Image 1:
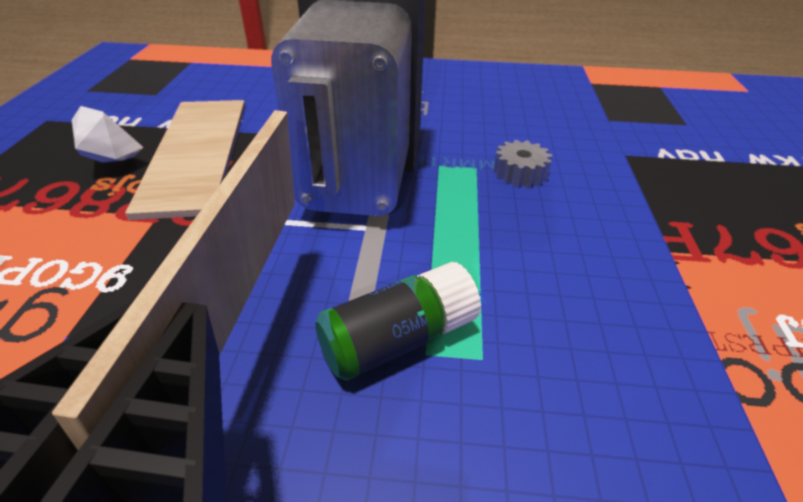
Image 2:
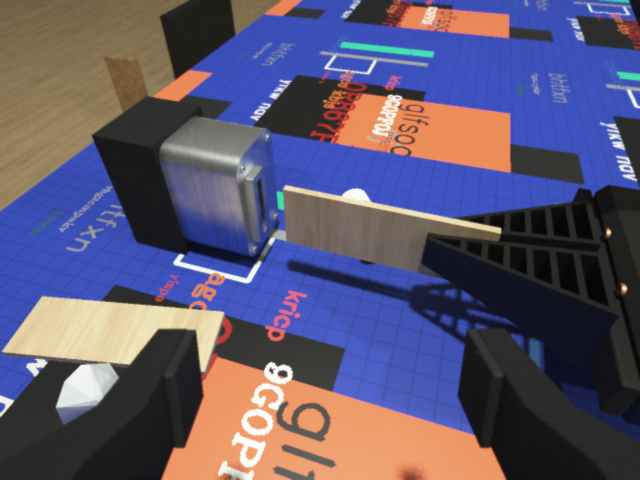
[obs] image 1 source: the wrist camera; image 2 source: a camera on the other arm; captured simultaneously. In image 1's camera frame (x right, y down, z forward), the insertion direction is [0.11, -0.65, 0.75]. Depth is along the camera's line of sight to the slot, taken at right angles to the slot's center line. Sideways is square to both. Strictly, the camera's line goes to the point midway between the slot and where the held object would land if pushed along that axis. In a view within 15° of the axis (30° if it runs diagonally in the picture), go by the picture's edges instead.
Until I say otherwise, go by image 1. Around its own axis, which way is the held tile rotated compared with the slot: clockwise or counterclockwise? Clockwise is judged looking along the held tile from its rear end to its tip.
clockwise

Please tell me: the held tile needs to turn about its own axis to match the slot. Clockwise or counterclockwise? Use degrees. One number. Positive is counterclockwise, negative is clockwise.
3
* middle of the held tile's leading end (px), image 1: (285, 160)
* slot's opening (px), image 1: (313, 143)
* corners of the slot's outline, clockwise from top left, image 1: (302, 96), (314, 96), (324, 185), (313, 184)
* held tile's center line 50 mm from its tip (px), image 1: (221, 268)
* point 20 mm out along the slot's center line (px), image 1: (297, 175)
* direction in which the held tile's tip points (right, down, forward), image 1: [0.12, -0.64, 0.76]
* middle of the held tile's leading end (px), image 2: (285, 214)
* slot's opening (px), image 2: (262, 206)
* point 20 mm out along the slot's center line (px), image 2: (297, 214)
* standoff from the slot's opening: 15.4 mm
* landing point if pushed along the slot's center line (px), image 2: (258, 208)
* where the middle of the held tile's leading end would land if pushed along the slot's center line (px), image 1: (299, 136)

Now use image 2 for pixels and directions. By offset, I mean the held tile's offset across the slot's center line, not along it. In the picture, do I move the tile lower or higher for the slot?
Move it higher in the picture.

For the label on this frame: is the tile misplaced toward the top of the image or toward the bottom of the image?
Bottom
